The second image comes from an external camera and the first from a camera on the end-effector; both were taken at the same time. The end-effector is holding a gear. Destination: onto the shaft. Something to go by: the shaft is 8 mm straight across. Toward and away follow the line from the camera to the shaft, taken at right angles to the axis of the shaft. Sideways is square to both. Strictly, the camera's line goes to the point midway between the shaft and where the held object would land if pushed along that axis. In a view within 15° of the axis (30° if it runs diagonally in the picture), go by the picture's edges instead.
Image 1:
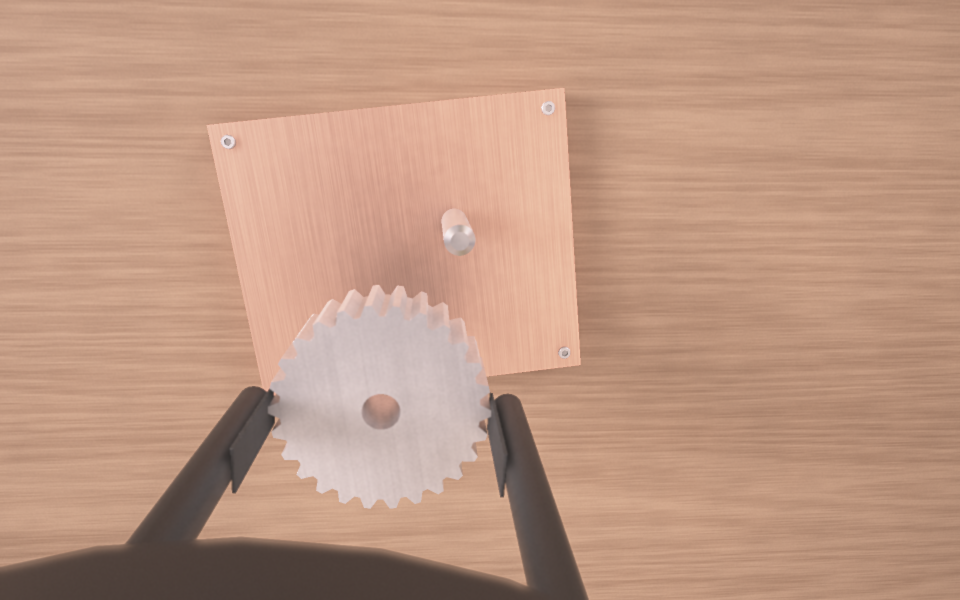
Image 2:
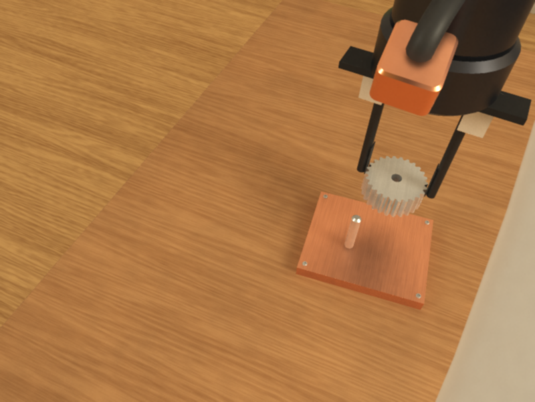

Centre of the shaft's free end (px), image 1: [460, 241]
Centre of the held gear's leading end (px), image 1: [387, 379]
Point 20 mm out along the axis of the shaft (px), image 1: [464, 255]
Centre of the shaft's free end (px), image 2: [356, 217]
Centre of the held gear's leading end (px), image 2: [390, 193]
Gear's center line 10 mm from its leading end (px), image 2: [393, 185]
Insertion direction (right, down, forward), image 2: [-0.03, 0.64, 0.77]
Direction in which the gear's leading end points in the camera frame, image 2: [-0.03, 0.64, 0.77]
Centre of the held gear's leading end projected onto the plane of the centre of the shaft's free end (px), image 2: [390, 194]
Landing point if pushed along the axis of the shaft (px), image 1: [387, 377]
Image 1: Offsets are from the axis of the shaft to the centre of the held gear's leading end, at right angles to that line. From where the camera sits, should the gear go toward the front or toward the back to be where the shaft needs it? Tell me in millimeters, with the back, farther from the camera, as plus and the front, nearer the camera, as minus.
-37.6 mm
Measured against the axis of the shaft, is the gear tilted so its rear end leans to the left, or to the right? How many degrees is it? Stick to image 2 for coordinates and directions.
0.0 degrees
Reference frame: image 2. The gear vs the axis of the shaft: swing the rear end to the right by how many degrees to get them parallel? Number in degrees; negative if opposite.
0.0
